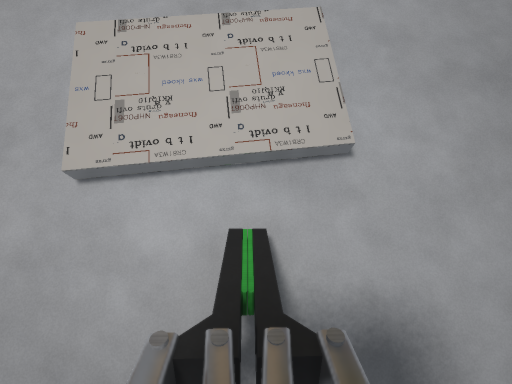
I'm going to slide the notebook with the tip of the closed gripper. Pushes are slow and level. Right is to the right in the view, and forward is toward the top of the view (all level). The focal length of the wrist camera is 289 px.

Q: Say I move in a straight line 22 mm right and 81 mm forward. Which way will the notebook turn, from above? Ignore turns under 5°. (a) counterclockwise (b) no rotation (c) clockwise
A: a

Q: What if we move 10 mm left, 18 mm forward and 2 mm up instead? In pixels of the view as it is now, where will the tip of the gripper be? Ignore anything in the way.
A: [227, 199]

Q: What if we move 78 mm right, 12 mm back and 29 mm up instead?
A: [471, 261]

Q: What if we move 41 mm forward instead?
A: [248, 154]

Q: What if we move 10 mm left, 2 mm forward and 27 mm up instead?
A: [220, 222]

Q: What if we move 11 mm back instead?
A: [247, 263]
